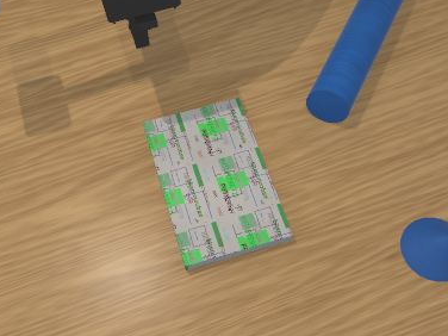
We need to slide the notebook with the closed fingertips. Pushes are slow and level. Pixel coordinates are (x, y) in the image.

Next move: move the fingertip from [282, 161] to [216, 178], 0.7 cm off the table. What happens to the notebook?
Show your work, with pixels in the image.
In the image, it goes mostly left.
The center of mass is at [213, 179].
The push's line passes through the center of mass.
Pushing left, through the center of mass, slides it with almost no turn.
Answer: It slides along with almost no turn.
